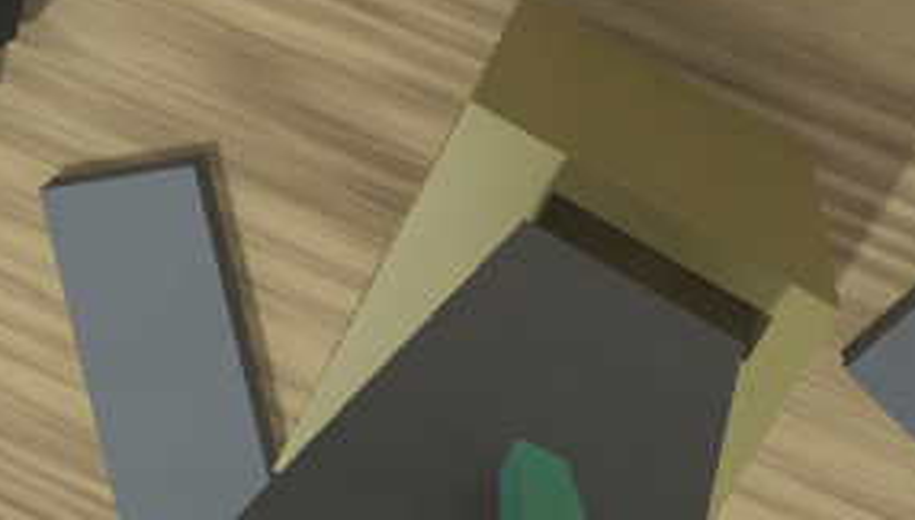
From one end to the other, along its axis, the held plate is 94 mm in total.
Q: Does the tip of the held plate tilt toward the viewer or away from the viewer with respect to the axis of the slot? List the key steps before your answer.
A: If it were straight, the held plate would be seen about 28° from end-on
It's seen about 18° from end-on
Its tail end leans 28 - 18 = 10° toward the viewer, so its tip points away from the viewer
Answer: away
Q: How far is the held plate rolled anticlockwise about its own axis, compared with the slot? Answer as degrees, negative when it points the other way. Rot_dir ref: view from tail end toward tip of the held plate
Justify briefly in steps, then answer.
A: Across its tip, its midline runs from (515, 238) to (734, 364)
Matched to the slot, that would run from (519, 230) to (730, 373)
So it's rolled about 4° anticlockwise
Answer: 4
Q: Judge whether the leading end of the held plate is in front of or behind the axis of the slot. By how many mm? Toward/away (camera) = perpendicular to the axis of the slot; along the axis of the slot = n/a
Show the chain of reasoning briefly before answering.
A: Tip at (622, 300), slot at (648, 275)
Gap along the axis ≈ 6.0 mm
Pushed straight in, it lands at (625, 278)
Its miss has a component of 6.7 px away from the viewer
Scale that way ≈ 6.89 px/mm
Offset = 6.7 / 6.89 = 1.0 mm
Answer: 1.0 mm behind
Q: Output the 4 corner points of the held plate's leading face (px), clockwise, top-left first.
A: (524, 218), (744, 343), (725, 386), (506, 258)
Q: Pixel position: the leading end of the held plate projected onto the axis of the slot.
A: (646, 297)
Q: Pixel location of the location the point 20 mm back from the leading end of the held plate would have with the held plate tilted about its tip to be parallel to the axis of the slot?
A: (611, 383)
